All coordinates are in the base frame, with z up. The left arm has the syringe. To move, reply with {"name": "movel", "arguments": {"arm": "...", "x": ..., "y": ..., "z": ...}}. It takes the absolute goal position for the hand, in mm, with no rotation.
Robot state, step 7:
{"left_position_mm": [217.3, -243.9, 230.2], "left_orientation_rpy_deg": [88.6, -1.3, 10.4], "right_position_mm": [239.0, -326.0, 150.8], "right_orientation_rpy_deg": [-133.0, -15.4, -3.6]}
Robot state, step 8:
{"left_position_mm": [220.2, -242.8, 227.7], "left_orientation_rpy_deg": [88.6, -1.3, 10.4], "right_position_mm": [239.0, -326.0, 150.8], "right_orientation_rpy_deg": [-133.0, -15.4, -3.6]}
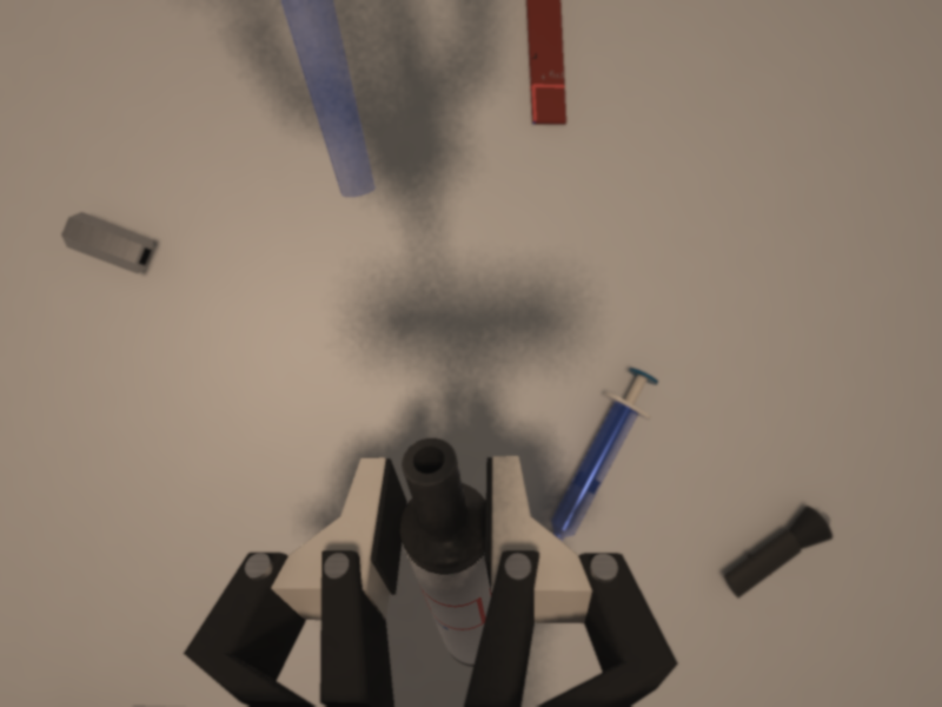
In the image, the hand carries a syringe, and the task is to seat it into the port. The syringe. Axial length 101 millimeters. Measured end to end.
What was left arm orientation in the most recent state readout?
[88.6, -1.3, 10.4]
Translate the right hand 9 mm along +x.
{"name": "movel", "arguments": {"arm": "right", "x": 248.0, "y": -326.0, "z": 150.8}}
